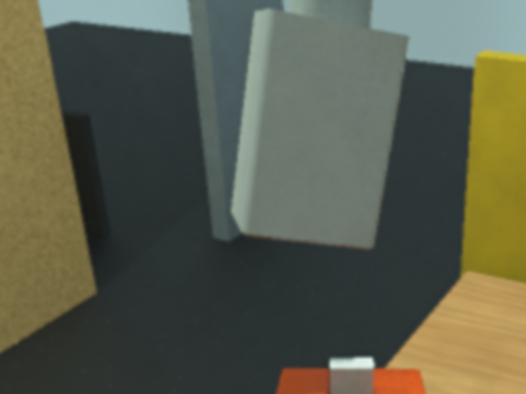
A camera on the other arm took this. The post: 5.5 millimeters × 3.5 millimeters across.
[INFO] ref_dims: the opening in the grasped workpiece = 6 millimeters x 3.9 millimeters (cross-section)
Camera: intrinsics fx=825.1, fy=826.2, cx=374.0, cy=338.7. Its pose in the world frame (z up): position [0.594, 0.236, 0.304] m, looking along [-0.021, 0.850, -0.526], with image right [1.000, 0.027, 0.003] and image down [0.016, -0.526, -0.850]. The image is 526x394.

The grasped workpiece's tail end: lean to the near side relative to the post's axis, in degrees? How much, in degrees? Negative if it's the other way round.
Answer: 0

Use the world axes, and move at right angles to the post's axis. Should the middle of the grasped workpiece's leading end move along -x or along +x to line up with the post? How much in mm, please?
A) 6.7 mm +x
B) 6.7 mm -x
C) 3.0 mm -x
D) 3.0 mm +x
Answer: A

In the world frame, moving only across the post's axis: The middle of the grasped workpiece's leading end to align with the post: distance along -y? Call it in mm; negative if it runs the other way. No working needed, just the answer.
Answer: +3.3

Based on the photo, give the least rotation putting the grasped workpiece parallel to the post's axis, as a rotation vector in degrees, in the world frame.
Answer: [1, -9, 2]

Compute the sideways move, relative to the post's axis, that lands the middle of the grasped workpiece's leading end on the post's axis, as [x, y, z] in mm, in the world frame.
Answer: [6.7, -3.3, 0.8]

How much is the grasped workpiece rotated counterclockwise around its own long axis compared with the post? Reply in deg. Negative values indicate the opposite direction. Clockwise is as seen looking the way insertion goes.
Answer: +11

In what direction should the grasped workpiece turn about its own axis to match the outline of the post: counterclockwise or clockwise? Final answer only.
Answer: clockwise

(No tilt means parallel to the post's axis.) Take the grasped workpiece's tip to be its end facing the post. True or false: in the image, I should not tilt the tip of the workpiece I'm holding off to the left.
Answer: True

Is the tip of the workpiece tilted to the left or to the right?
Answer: The tip is tilted to the left.

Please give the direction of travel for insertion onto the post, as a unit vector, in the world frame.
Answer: [0.00, -0.24, -0.97]

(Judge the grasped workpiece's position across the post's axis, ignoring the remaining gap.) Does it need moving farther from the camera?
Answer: No.

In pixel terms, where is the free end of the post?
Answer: [351, 363]

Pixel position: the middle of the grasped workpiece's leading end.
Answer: [299, 230]

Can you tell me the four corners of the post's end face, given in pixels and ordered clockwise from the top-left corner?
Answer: [329, 358], [372, 358], [373, 367], [329, 368]

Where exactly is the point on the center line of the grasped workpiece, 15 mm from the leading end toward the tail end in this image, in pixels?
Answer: [317, 109]

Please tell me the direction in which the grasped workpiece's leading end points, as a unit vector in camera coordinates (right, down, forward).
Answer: [-0.17, 0.94, 0.30]

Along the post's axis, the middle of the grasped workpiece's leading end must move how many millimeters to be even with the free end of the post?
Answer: 16.4 mm

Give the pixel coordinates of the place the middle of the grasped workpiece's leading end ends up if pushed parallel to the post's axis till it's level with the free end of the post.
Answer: [302, 353]

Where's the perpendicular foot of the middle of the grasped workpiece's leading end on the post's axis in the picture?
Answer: [351, 236]
